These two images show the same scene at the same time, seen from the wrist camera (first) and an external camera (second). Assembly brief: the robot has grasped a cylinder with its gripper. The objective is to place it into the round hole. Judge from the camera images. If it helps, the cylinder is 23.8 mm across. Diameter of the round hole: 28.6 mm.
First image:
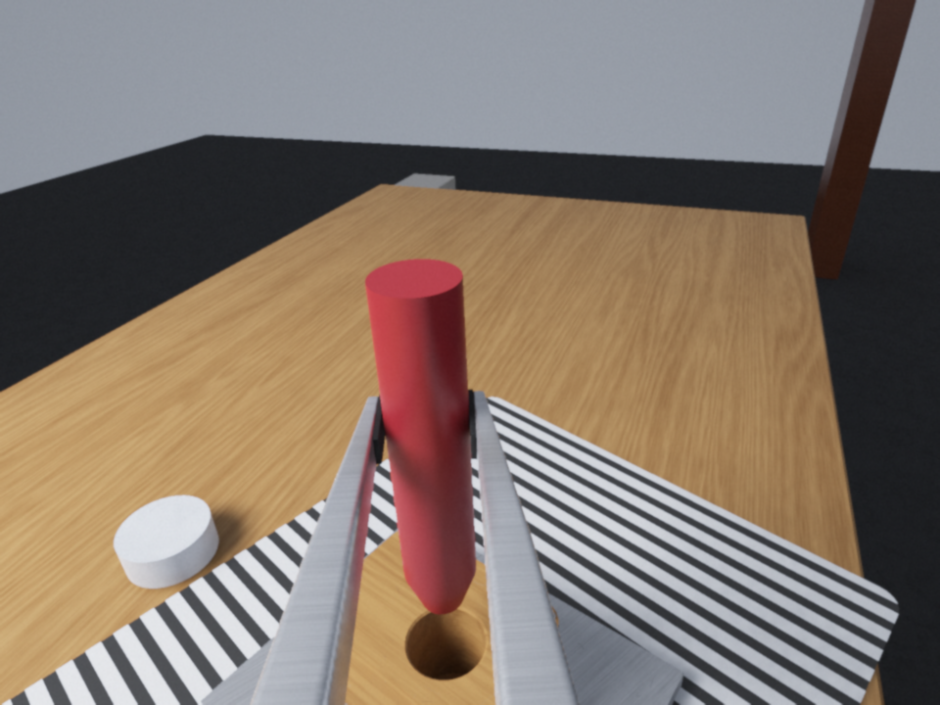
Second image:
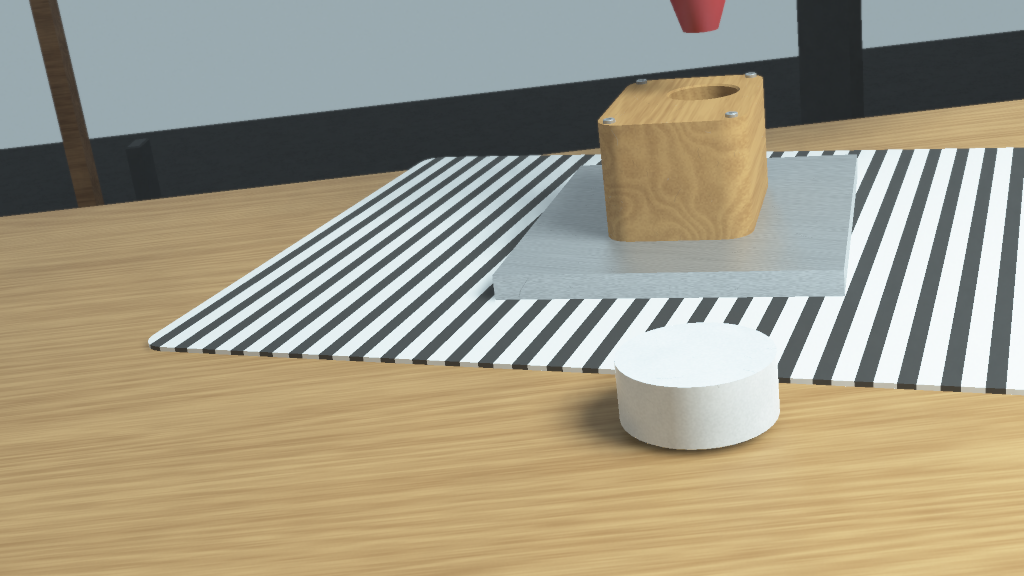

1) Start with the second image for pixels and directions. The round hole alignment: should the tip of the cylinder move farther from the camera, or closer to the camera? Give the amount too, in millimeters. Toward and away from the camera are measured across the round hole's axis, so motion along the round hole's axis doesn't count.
closer, 1 mm
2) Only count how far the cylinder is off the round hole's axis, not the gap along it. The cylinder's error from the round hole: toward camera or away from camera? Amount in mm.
Away from camera, 1 mm.
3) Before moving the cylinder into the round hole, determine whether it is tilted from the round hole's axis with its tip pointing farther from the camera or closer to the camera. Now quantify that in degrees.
0°
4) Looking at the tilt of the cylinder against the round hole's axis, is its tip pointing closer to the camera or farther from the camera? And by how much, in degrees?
0°
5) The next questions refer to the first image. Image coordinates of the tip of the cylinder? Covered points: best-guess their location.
(442, 596)
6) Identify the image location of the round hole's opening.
(446, 640)
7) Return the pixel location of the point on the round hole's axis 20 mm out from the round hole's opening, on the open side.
(443, 604)
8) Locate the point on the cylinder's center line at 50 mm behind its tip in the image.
(432, 484)
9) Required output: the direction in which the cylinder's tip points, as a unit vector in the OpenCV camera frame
[0.04, 0.86, 0.51]
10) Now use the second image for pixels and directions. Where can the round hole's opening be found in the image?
(703, 91)
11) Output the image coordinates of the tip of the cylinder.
(700, 29)
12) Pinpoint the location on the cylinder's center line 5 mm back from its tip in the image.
(699, 17)
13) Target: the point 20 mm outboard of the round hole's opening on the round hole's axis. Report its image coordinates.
(699, 43)
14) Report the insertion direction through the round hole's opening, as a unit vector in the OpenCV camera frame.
[0.12, 0.93, 0.34]
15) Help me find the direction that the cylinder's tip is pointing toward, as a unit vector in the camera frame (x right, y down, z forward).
[0.12, 0.93, 0.34]
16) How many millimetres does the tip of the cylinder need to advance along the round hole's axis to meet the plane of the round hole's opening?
26 mm
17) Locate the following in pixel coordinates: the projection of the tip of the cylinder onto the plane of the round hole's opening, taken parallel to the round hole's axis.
(704, 91)
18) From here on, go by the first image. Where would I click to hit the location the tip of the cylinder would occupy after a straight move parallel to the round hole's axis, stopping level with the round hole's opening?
(447, 643)
